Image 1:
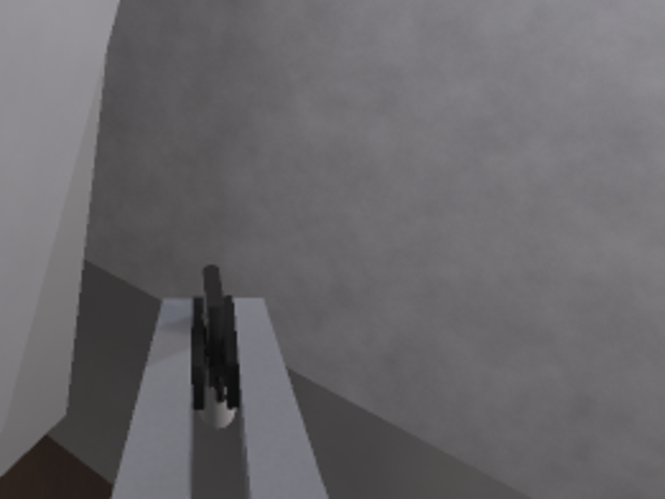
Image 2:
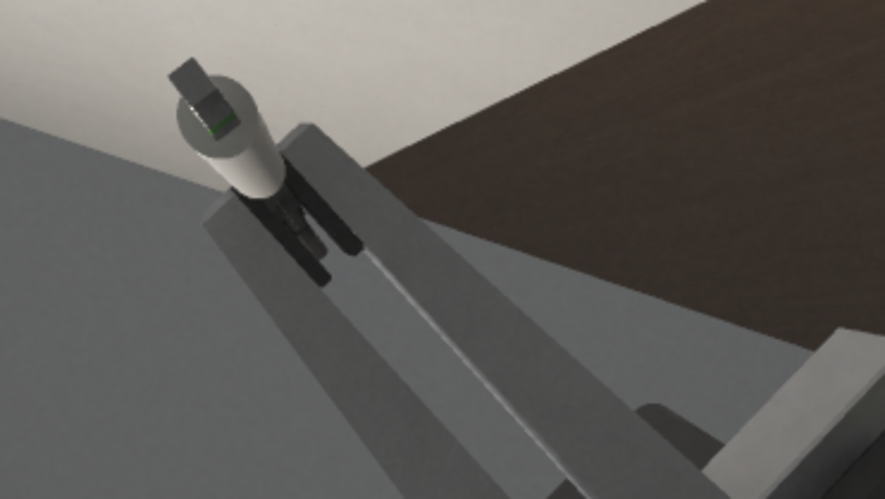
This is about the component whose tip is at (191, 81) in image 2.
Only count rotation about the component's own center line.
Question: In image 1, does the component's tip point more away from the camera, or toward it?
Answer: away
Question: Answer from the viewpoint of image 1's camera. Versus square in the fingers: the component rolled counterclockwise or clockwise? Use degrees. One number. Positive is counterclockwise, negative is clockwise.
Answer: 6
